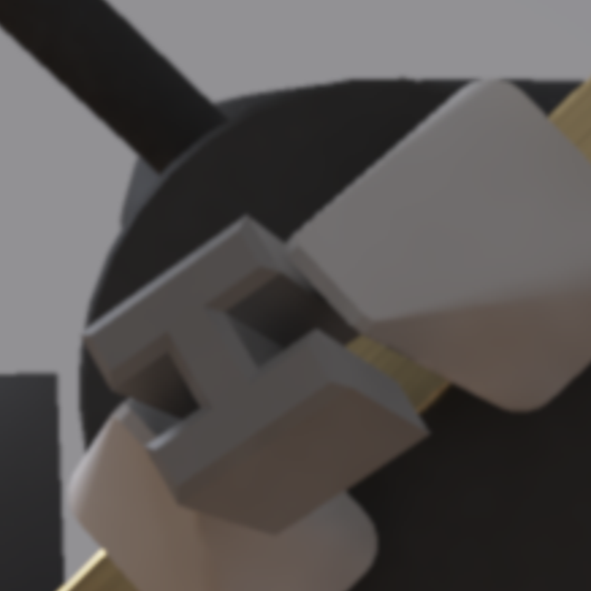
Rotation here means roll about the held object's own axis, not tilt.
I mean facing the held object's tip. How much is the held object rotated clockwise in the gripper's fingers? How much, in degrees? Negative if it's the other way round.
10
